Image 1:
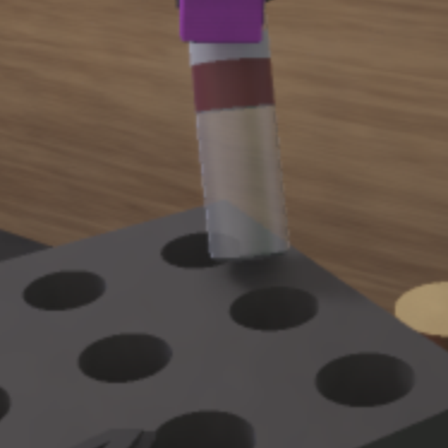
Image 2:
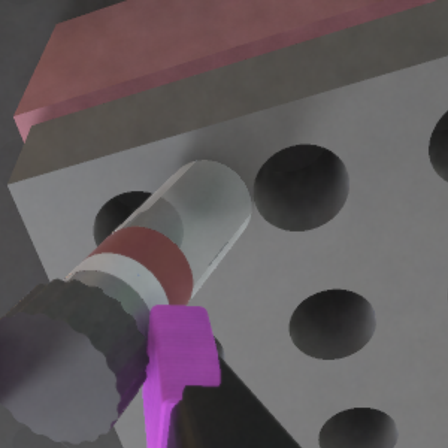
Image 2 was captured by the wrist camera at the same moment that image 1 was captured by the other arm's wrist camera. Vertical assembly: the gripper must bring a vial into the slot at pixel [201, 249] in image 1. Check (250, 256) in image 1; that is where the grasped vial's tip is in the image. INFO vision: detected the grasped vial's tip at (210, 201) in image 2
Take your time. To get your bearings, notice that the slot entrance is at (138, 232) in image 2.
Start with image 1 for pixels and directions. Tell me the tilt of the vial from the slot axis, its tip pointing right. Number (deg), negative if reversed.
1

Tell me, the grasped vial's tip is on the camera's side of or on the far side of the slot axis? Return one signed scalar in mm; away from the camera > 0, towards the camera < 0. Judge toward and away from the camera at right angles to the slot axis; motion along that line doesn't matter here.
-15.2

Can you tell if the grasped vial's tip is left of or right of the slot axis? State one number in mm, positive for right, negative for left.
12.8

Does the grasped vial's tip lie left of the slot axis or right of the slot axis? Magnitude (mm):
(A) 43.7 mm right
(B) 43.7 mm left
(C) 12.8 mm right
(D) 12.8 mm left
C

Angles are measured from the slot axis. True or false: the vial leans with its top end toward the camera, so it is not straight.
False
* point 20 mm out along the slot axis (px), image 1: (194, 180)
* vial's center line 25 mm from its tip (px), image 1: (240, 158)
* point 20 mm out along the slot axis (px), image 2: (133, 275)
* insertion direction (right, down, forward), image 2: [0.07, -0.59, 0.80]
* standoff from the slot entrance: 4.3 mm
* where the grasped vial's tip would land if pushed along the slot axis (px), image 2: (209, 193)
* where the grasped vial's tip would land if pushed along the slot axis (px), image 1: (252, 271)

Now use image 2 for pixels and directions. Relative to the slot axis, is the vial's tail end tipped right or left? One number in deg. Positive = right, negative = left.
-21

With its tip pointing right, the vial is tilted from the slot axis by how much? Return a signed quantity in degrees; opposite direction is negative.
21
